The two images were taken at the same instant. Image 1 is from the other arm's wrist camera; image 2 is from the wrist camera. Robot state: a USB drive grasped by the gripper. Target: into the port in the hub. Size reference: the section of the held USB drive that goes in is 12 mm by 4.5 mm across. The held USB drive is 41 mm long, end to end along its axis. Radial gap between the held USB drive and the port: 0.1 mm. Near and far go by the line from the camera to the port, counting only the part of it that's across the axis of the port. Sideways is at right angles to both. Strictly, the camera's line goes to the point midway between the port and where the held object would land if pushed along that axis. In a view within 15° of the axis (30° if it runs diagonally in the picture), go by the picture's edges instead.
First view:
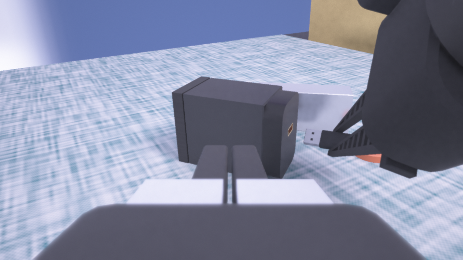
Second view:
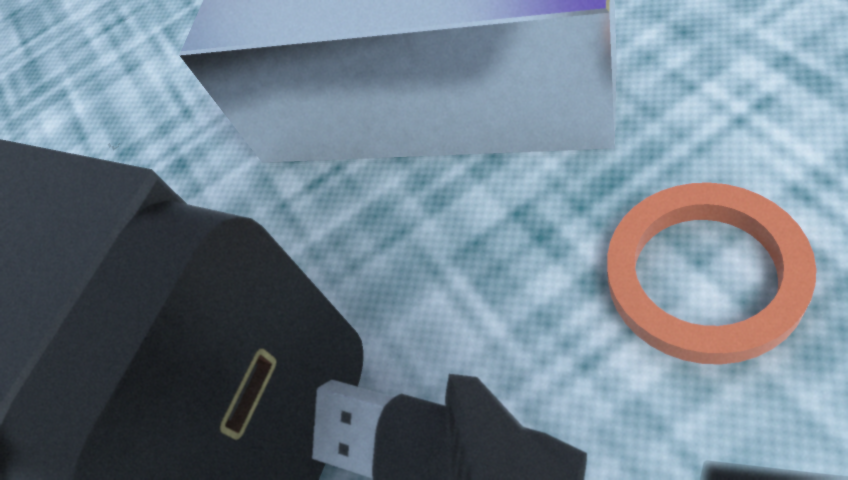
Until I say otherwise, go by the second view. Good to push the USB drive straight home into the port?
Not yet. Swing the USB drive's back end 2.1° down in the image, pivoting on its tip. Twist it 37.8° clockwise, as seen from its back end. Shift the USB drive 4.2 mm toward the camera. Then push it straight in.
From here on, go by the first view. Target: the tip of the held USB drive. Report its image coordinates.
(305, 136)
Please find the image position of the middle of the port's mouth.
(290, 129)
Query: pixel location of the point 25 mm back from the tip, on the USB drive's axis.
(338, 141)
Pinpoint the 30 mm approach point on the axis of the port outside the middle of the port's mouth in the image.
(329, 136)
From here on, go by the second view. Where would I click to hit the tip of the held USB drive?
(321, 418)
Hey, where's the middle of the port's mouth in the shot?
(249, 393)
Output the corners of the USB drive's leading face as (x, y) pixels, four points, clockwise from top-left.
(315, 387), (331, 378), (326, 447), (311, 459)
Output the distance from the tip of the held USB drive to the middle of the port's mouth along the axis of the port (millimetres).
11.7 mm
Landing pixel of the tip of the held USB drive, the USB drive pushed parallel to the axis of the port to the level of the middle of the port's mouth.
(262, 398)
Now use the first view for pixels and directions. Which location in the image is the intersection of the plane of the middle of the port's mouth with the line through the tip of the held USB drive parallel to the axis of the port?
(290, 133)
